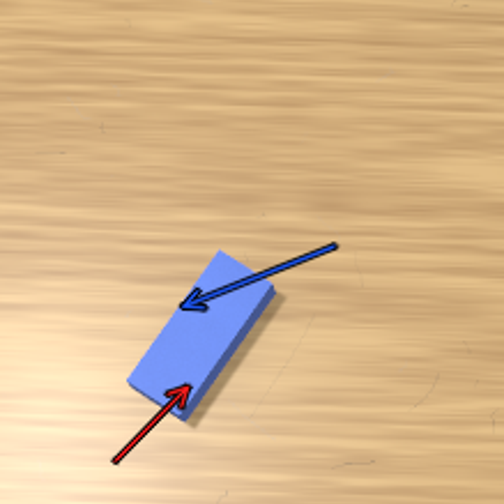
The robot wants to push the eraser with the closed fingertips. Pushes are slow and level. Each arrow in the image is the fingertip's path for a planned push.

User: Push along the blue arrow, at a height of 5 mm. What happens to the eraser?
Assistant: It slides, and turns counterclockwise by about 30° (seen from above).
